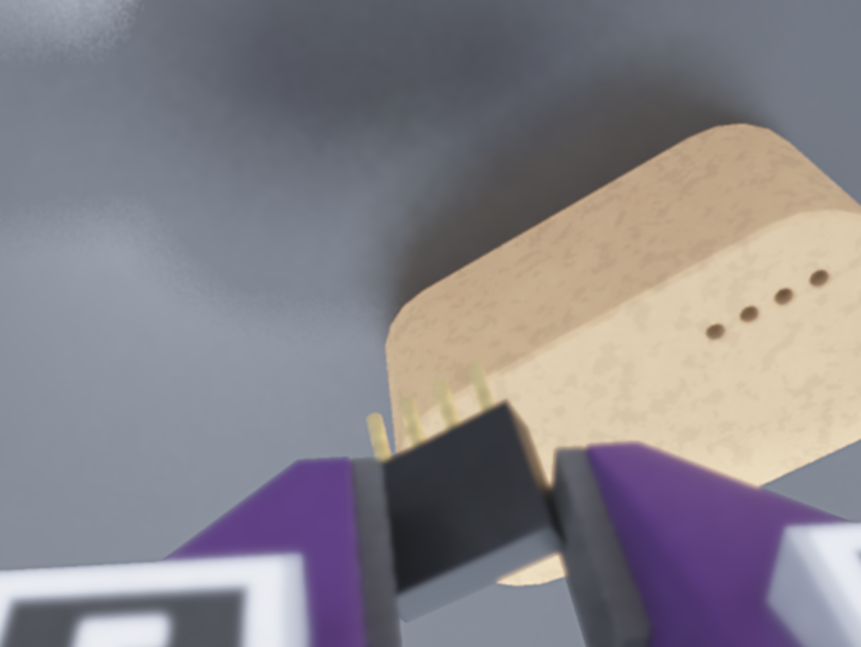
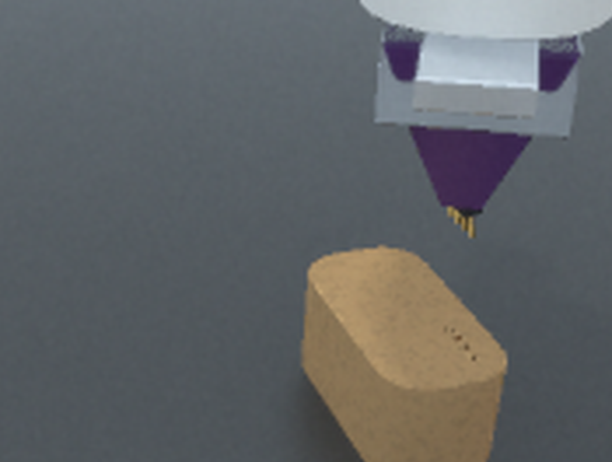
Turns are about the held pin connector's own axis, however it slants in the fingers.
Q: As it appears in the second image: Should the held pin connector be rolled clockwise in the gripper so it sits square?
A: yes
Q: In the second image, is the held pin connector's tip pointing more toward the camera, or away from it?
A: away
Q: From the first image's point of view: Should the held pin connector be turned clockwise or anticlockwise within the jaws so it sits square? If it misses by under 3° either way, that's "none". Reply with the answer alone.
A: clockwise
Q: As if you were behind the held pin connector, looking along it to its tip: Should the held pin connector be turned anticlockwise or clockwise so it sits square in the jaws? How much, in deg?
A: 29° clockwise
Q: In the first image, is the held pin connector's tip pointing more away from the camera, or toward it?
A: away
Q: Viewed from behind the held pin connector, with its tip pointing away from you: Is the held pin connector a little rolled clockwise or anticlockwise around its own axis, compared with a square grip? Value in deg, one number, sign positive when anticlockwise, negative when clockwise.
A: 29
